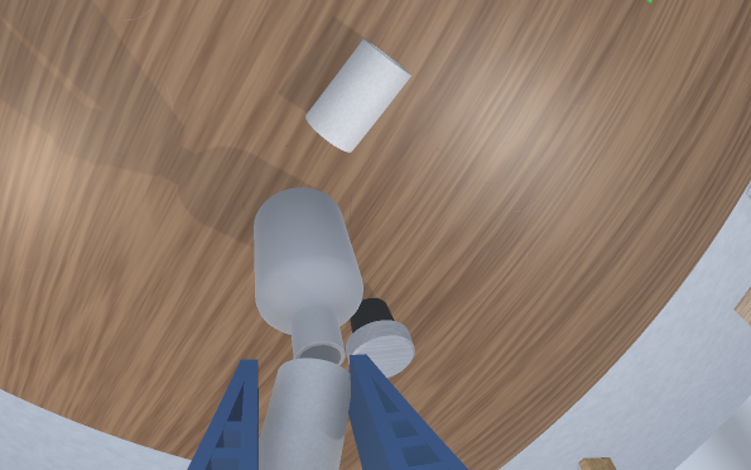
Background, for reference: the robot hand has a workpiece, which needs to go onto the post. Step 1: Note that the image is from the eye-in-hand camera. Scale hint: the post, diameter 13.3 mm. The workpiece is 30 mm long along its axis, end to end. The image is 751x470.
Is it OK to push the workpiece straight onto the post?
Not yet. Tilt the workpiece's back end 16 degrees right and 8 degrees closer to the camera, pivoting on its leading end. Shift the workpiece 2 mm right and 2 mm farther from the camera. Then slide it straight on.
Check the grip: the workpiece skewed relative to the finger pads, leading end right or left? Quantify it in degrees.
14 degrees right
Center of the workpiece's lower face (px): (315, 377)
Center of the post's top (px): (319, 359)
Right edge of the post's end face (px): (345, 354)
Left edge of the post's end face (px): (294, 363)
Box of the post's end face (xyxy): [294, 342, 345, 375]
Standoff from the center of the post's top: 8 mm
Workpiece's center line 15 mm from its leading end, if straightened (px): (322, 426)
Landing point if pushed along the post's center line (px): (312, 355)
